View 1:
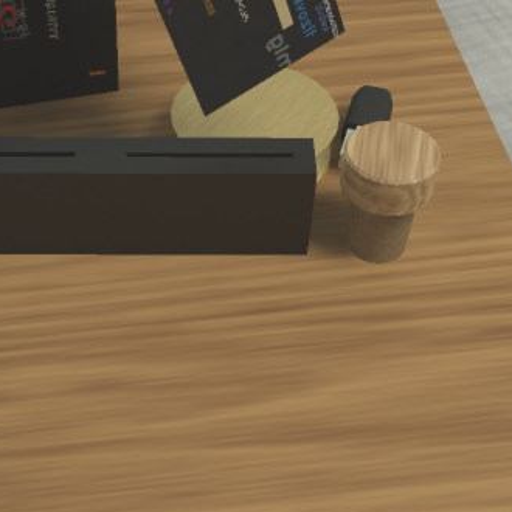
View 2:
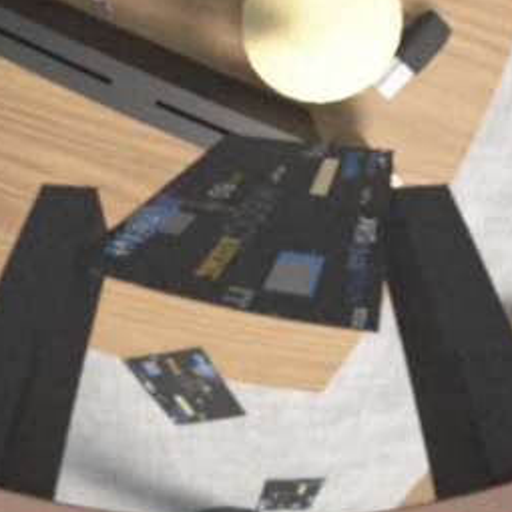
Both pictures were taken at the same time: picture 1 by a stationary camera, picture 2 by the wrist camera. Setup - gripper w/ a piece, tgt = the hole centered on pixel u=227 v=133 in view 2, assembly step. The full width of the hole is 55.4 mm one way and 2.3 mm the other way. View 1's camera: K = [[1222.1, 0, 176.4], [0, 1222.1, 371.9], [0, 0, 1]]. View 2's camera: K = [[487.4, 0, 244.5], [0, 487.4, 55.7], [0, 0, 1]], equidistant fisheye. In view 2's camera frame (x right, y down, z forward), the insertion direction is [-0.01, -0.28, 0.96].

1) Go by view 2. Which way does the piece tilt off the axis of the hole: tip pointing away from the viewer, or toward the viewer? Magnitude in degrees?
10.3 degrees away

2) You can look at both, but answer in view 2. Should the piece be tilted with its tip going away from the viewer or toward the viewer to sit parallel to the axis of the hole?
toward

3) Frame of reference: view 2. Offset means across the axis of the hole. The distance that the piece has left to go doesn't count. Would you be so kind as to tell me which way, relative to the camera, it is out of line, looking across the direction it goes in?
Toward the camera

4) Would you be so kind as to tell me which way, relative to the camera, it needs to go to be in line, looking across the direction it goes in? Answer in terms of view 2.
Away from the camera

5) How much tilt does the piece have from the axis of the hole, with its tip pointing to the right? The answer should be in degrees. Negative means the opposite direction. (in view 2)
17.3

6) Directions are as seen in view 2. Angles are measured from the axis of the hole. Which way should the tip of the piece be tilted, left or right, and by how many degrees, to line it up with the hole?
Left, 17.3 degrees

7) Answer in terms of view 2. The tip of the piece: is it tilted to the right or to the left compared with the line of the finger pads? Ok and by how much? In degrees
17.7 degrees right

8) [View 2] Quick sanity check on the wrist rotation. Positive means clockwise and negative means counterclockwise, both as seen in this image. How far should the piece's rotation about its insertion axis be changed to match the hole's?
25.1°

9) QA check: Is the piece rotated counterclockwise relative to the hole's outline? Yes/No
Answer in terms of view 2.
Yes
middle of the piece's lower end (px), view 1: (275, 73)
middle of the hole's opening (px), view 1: (209, 154)
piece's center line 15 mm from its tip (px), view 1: (261, 37)
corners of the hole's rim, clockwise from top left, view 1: (126, 151), (292, 152), (292, 156), (126, 156)
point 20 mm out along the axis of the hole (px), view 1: (211, 106)
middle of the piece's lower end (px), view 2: (308, 143)
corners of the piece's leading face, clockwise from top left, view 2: (232, 133), (389, 149), (389, 151), (232, 136)
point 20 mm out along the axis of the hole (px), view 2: (226, 159)
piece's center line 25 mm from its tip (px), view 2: (291, 171)
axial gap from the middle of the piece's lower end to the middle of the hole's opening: 20.4 mm
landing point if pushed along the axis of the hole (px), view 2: (301, 117)
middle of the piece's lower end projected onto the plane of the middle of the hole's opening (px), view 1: (270, 122)
